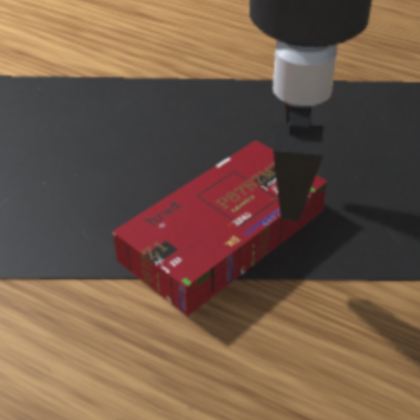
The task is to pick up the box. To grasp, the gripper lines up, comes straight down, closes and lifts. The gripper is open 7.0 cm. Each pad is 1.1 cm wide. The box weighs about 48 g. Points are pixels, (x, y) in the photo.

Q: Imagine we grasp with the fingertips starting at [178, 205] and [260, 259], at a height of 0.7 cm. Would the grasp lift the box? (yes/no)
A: yes
